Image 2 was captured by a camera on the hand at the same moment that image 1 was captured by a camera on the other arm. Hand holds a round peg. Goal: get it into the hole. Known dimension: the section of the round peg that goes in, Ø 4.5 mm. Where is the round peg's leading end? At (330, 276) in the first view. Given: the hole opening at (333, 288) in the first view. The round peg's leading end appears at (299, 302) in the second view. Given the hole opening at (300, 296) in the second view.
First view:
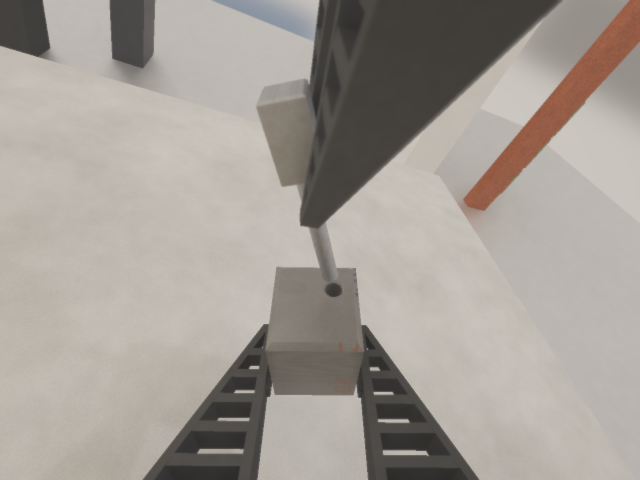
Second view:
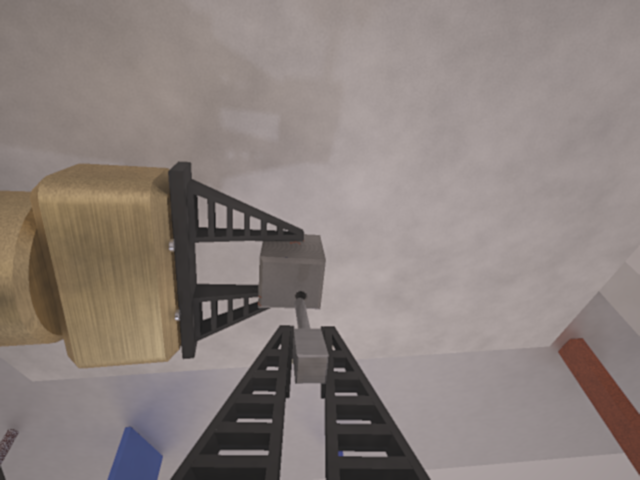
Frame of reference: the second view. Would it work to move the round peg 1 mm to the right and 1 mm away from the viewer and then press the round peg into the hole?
Not yet. Swing the round peg's rear end 3° to the left and 12° away from the viewer, pivoting on its tip. Then make that move, and guide it straight in.
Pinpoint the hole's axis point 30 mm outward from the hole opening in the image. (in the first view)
(339, 211)
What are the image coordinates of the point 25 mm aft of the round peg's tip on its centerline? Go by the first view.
(312, 207)
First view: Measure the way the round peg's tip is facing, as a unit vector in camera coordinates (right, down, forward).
[0.19, 0.72, 0.67]
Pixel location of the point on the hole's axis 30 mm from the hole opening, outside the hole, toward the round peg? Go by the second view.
(303, 340)
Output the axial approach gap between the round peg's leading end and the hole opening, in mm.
7
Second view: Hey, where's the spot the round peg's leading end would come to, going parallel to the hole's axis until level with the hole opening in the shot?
(299, 294)
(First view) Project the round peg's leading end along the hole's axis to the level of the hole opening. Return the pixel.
(329, 291)
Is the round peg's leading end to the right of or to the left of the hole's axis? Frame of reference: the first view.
left
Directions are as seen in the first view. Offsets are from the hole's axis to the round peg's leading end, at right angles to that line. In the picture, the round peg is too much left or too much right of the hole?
Too much left
